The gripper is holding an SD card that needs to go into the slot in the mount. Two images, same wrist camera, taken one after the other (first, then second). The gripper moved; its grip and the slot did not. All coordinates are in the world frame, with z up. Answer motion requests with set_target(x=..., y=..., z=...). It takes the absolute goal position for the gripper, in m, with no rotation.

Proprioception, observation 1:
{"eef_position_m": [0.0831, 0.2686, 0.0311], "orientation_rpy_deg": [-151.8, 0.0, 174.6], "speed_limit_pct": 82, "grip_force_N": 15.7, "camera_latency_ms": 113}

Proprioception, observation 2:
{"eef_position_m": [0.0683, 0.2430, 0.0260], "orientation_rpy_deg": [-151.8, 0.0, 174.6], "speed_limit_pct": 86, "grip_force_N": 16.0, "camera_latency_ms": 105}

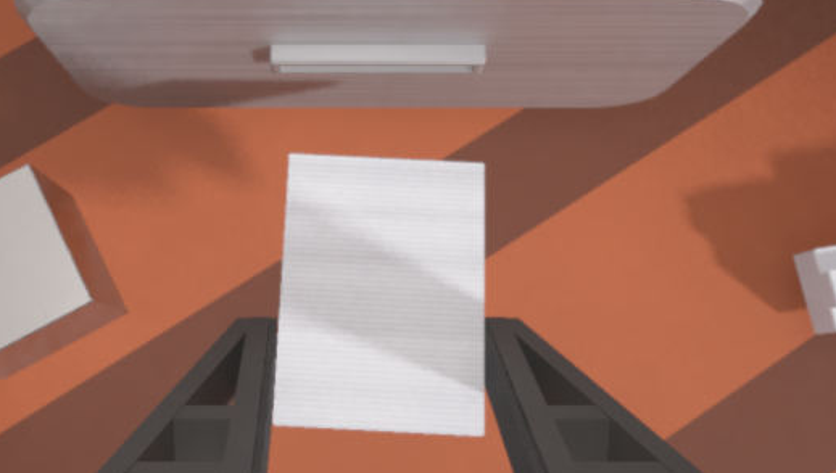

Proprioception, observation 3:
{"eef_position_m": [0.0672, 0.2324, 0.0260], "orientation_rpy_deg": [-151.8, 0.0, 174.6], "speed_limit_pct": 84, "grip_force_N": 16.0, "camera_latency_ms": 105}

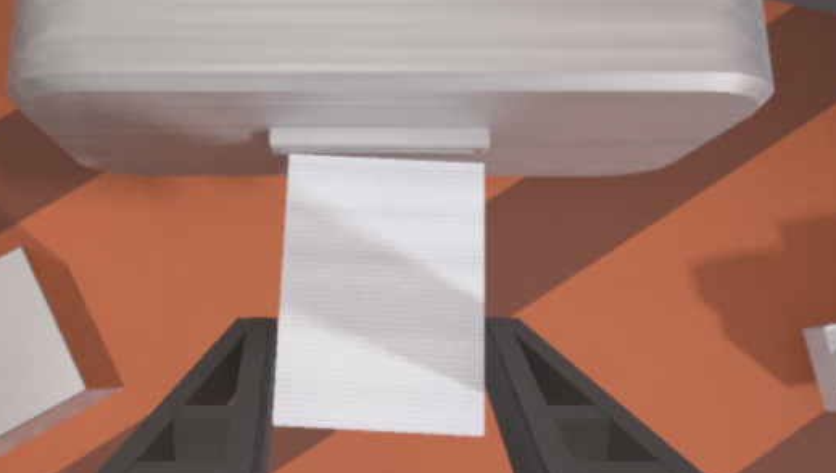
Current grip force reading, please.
16.0 N
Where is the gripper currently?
[0.0672, 0.2324, 0.0260]
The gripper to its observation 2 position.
set_target(x=0.0683, y=0.2430, z=0.0260)
